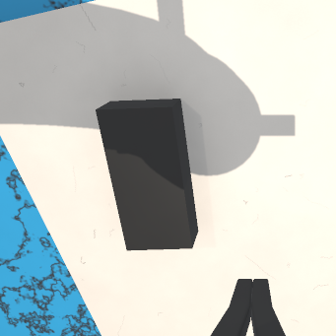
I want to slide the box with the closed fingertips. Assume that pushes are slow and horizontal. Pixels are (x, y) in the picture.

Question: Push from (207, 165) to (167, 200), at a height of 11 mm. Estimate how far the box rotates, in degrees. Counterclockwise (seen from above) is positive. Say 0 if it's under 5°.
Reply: -25
